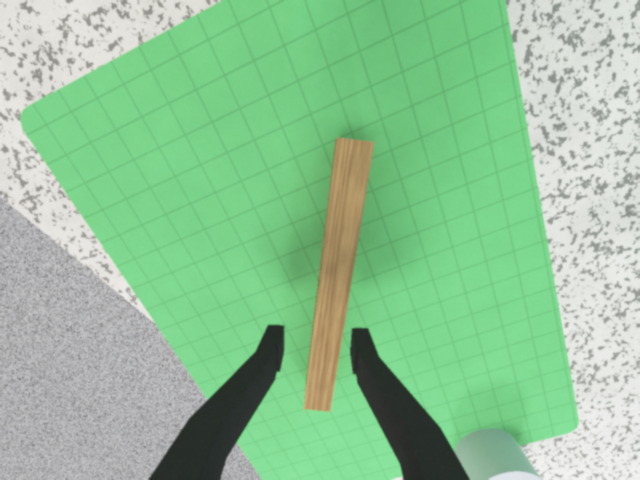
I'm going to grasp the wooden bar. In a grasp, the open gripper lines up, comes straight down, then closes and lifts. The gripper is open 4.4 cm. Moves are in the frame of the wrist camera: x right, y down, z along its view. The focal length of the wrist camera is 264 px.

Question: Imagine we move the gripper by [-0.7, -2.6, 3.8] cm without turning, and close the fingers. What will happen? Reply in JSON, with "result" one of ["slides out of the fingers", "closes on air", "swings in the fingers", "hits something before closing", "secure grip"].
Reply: {"result": "hits something before closing"}
